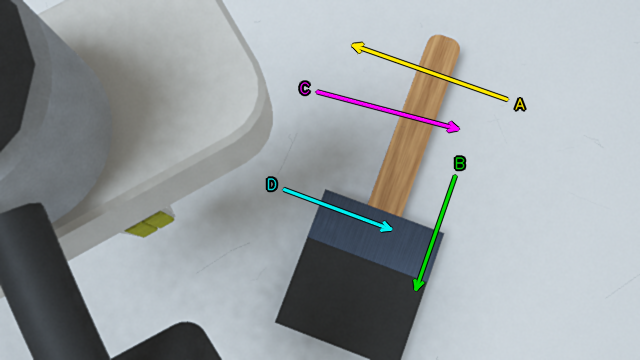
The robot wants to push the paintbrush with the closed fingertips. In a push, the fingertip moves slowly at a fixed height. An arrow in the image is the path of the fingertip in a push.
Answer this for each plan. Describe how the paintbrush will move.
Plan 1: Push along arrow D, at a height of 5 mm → It slides along with almost no turn.
